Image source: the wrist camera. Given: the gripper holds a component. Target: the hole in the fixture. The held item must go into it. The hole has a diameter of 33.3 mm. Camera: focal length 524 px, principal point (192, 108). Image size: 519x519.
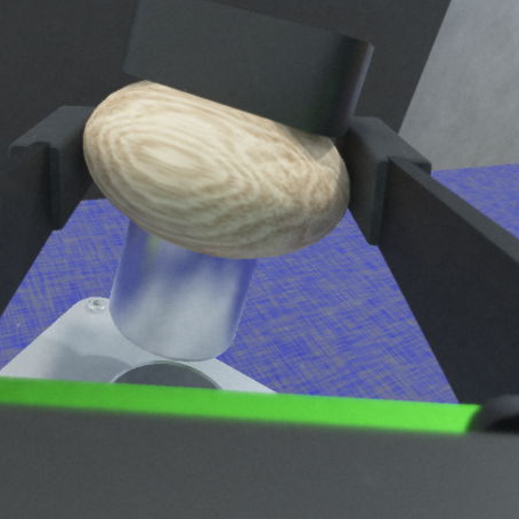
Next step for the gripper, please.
Tilt the component's upper end 11° nearer to the camera, pivoting on its tip. Move the component 6 mm to the right and 9 mm nearer to the camera. Then slide it straight in.
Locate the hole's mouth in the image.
(170, 422)
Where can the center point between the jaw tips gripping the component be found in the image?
(216, 145)
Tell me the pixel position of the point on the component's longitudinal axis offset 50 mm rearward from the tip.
(229, 112)
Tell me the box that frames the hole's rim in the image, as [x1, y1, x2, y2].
[96, 362, 241, 500]
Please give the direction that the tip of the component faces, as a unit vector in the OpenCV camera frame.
[-0.26, 0.95, 0.16]
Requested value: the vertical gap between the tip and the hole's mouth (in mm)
20 mm
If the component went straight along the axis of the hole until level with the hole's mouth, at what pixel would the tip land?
(154, 382)
